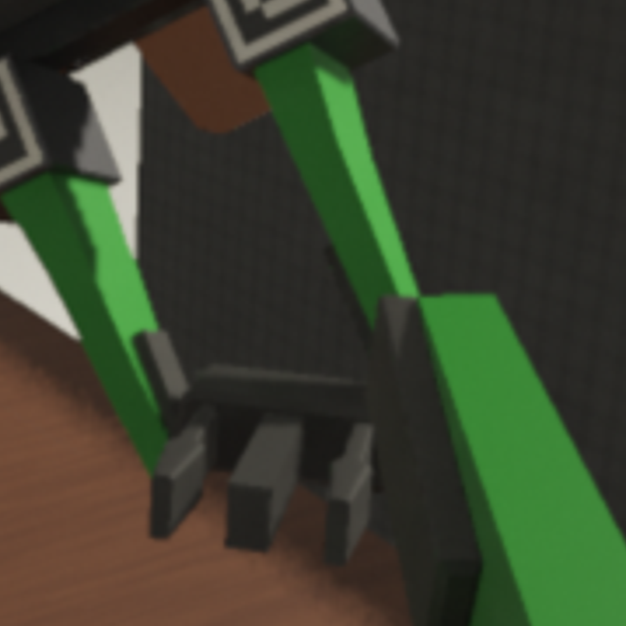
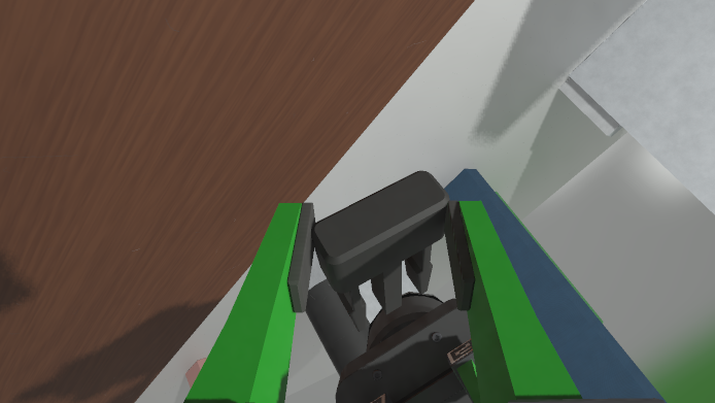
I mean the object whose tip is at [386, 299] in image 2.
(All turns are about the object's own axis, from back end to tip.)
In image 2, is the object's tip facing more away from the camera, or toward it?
away
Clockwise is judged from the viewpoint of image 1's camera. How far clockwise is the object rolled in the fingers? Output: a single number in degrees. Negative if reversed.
30
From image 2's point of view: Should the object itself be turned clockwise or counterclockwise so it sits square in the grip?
clockwise
